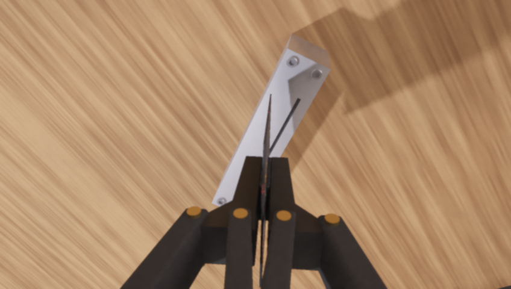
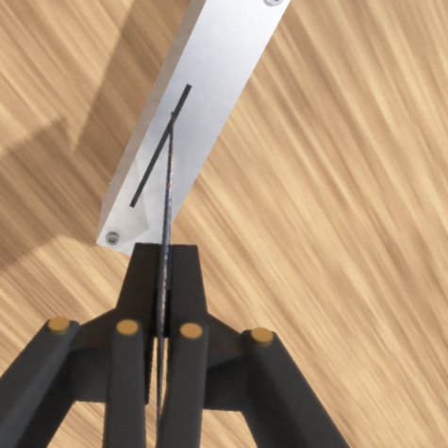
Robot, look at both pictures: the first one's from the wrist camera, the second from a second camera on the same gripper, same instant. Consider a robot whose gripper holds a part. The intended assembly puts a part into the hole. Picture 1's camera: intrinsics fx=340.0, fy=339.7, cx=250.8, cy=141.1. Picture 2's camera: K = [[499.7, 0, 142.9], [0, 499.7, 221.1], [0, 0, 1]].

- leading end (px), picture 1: (269, 141)
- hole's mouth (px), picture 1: (278, 136)
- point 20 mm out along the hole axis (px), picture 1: (275, 152)
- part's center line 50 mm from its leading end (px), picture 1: (266, 176)
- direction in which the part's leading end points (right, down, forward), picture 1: [0.08, -0.31, 0.95]
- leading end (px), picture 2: (171, 178)
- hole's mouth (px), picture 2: (158, 149)
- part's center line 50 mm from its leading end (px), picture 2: (165, 274)
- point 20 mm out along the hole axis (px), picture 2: (160, 169)
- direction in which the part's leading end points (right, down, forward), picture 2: [0.08, -0.63, 0.77]
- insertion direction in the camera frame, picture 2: [0.00, -0.48, 0.88]
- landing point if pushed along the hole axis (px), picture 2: (168, 161)
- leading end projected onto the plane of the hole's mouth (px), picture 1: (272, 128)
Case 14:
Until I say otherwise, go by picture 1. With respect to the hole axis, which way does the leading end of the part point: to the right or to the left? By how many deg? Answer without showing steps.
left, 3°
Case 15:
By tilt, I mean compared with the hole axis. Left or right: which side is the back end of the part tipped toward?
Right
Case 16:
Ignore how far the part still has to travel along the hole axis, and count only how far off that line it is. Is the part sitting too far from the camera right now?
No
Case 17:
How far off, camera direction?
4 mm too close to the camera.
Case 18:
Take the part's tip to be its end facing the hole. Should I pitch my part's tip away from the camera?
No.
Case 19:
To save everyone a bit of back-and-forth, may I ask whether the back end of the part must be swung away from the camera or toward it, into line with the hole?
Away
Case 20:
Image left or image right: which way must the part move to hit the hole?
Image right
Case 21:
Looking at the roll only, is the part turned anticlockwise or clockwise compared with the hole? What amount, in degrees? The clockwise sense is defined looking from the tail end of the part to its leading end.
anticlockwise, 24°
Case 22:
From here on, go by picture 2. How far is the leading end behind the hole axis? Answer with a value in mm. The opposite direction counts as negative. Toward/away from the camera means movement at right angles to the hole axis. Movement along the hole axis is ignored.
+5
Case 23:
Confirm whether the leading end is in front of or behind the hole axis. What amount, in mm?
behind, 5 mm
